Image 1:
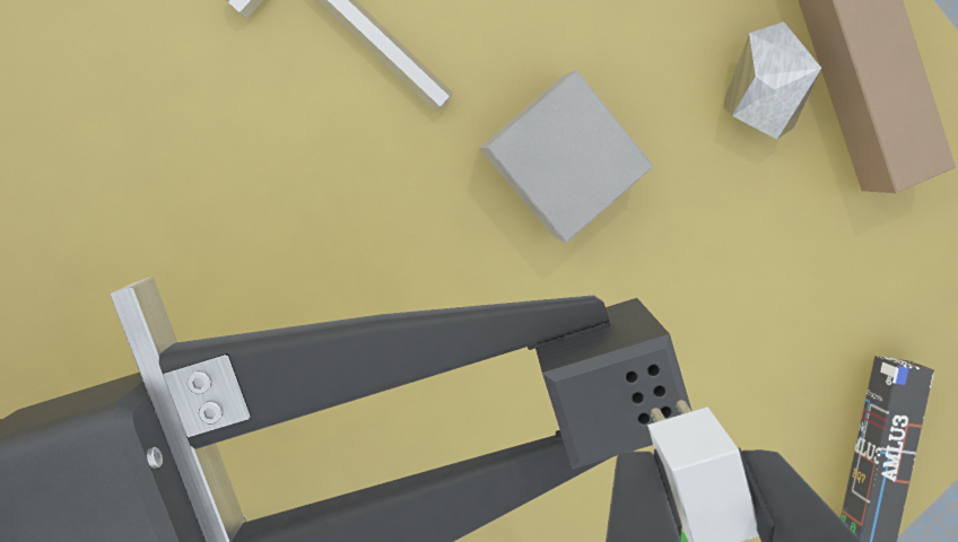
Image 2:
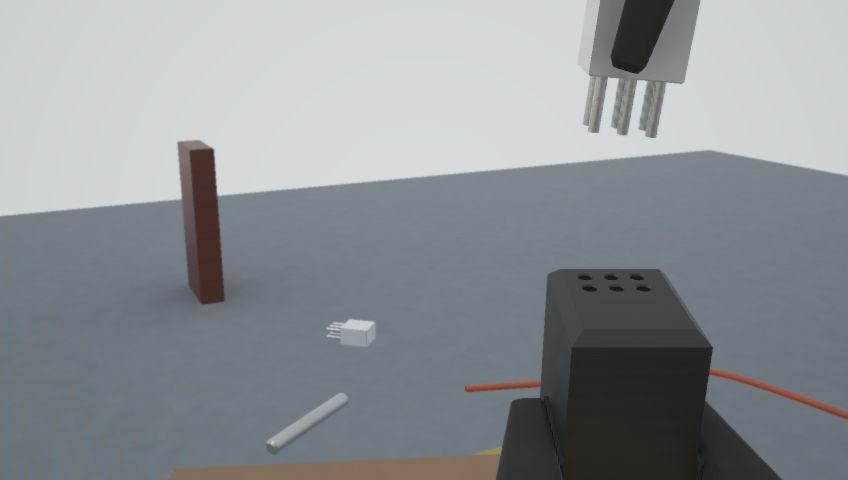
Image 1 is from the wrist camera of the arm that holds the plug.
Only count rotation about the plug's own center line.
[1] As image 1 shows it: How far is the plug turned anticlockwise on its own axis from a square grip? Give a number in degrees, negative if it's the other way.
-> 16
